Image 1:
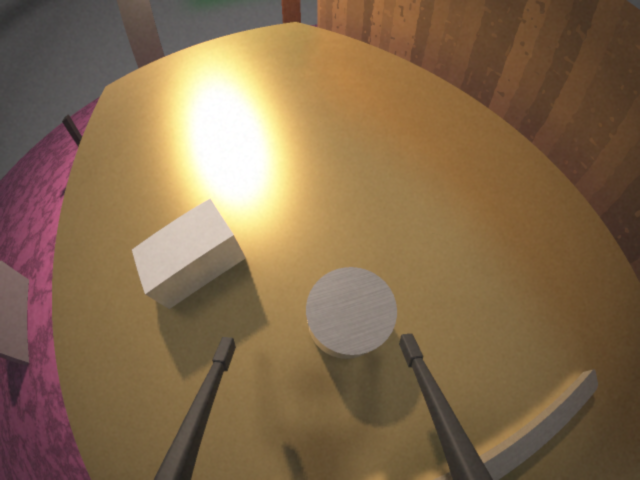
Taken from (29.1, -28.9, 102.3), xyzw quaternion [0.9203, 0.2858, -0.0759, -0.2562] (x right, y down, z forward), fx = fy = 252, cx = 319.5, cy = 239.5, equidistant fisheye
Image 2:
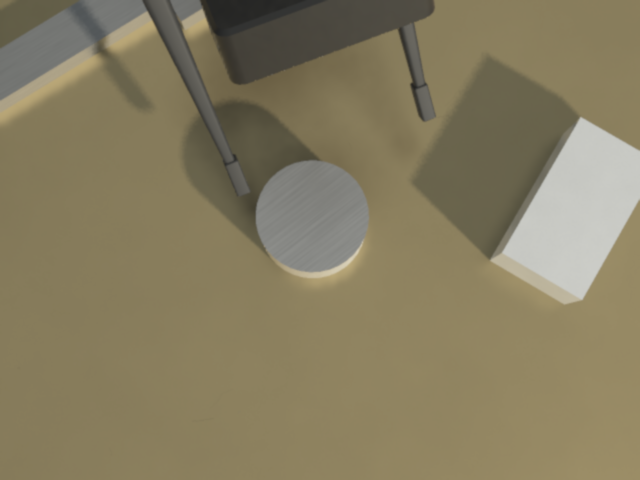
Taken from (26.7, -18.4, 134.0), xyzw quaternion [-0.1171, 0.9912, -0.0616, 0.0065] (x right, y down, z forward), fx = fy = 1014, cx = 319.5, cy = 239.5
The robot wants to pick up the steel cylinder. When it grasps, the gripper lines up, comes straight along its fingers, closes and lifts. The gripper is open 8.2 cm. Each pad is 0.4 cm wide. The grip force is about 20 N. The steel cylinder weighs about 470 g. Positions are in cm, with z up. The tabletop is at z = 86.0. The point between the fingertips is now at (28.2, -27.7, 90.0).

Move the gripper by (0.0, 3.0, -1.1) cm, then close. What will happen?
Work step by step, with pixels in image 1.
Open fingertips: (274, 304) and (416, 299)
Their height above the table: 2.9 cm
Way in: clear.
The fingers overlap it by 0.4 cm from their tips.
Width at the pads: 5.0 cm
Once gripped, the pads press on it head-on.
Weight: about 470 g
Center of mass: (349, 315)
The pads can hold that.
Answer: It's held firmly, and lifts cleanly.

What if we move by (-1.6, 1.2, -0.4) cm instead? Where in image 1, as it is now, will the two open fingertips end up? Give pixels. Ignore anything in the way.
(229, 307) and (382, 305)

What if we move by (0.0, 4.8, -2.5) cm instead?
(295, 287) and (420, 282)

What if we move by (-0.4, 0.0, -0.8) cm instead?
(234, 340) and (389, 338)
